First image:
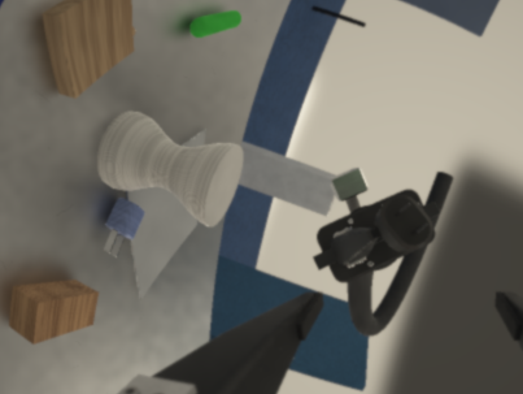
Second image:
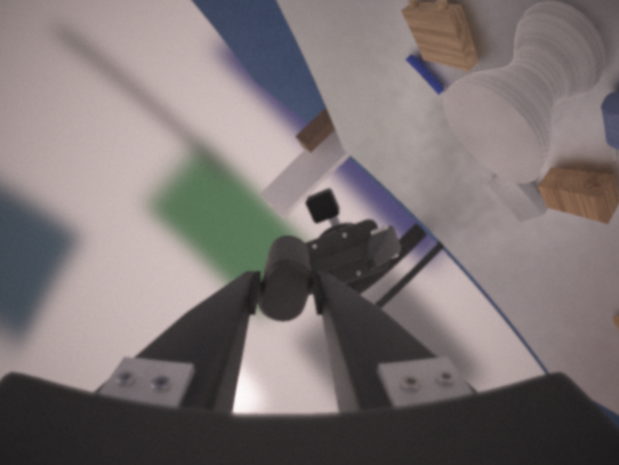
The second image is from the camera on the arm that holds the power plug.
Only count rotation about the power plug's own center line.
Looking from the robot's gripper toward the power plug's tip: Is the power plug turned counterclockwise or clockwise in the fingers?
Clockwise

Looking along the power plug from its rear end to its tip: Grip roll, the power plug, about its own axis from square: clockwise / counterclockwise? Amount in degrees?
15.4 deg clockwise

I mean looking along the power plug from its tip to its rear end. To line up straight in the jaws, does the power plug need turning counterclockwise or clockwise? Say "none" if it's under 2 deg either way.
Clockwise

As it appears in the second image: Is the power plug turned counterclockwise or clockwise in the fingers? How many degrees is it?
15.4 deg clockwise
